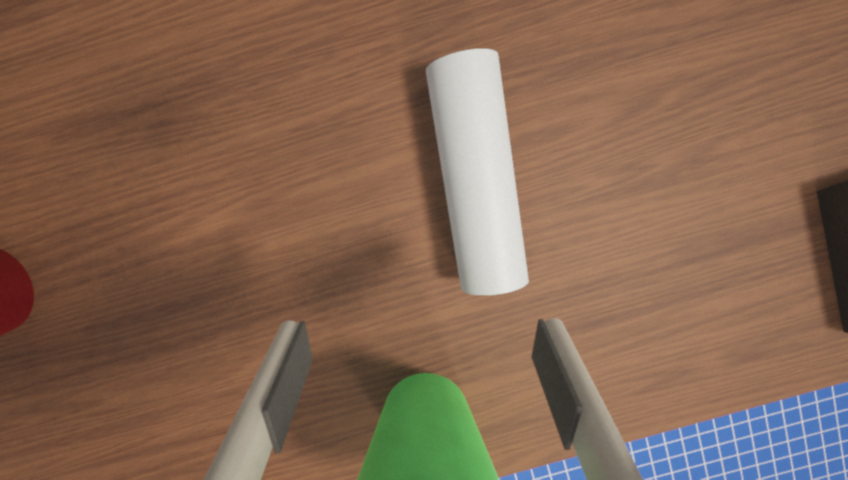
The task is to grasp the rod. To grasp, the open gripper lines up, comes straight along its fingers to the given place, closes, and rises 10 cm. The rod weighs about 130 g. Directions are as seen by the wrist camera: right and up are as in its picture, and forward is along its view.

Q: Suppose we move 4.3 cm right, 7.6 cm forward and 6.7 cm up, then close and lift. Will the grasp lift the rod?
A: Yes

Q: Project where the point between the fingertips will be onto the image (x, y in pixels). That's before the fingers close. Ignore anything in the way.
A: [499, 181]

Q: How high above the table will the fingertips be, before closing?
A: 2.3 cm
